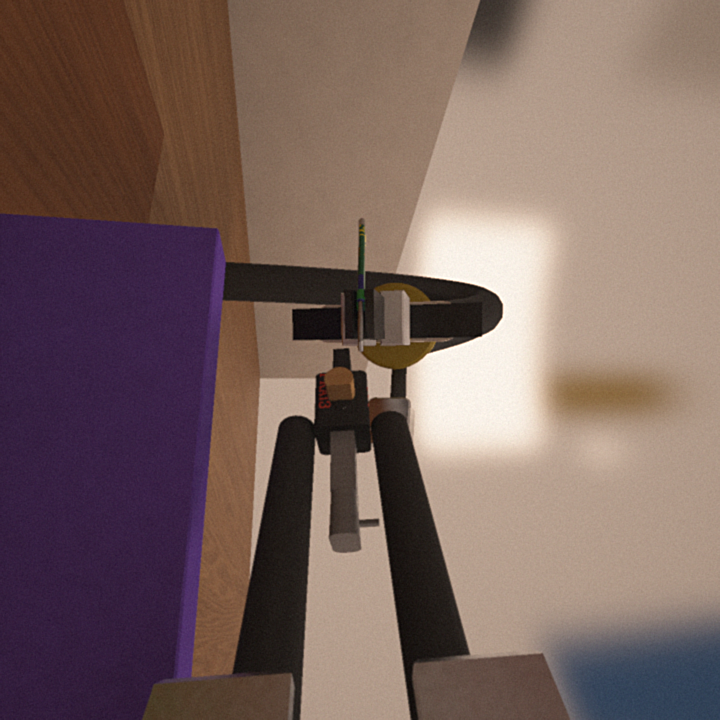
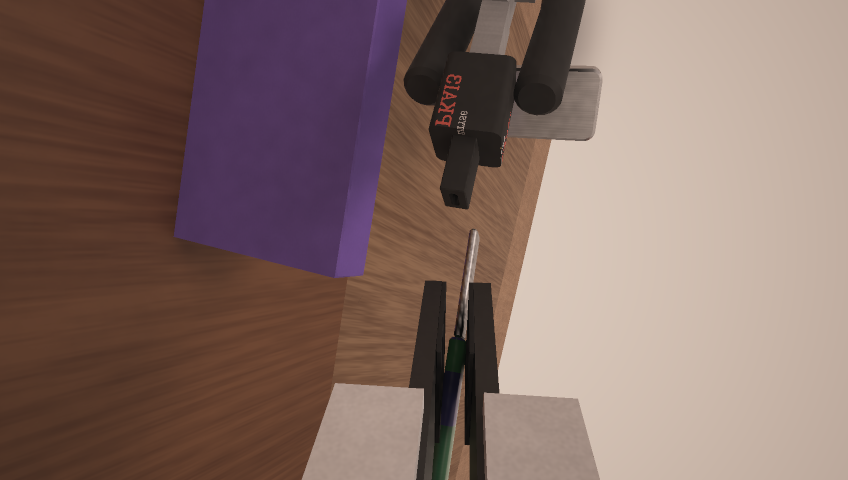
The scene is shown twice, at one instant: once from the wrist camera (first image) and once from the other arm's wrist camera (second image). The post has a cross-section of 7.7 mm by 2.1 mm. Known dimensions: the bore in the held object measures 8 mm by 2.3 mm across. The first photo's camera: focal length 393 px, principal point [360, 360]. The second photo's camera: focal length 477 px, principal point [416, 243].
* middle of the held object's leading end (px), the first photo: [342, 358]
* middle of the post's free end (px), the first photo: [360, 346]
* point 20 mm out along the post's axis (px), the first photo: [359, 383]
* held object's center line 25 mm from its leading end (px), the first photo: [343, 407]
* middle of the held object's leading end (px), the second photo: [454, 199]
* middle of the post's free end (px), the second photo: [475, 232]
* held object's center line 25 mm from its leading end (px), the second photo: [473, 118]
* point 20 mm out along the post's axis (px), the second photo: [485, 160]
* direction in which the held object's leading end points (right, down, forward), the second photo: [-0.23, 0.94, -0.26]
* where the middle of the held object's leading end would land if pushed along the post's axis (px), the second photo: [448, 234]
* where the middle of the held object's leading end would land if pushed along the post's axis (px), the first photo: [343, 341]
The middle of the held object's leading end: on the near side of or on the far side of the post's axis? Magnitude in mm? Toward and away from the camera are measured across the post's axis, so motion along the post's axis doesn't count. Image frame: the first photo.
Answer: 3.4 mm to the near side
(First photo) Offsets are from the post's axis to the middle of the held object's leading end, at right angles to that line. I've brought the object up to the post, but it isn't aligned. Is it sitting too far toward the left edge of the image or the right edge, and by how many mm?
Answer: The left edge, 7.5 mm
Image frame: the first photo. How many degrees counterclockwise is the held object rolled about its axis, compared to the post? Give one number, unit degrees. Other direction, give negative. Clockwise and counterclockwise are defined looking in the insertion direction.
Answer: 1.1
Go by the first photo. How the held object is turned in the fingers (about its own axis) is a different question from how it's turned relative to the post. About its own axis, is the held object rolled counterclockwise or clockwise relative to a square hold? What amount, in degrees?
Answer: 3.7° counterclockwise
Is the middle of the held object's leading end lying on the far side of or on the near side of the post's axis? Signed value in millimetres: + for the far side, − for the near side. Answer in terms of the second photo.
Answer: 5.0
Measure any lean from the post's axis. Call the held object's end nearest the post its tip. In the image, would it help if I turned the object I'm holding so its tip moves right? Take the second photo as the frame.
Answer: Yes
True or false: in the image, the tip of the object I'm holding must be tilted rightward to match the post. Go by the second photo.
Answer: True
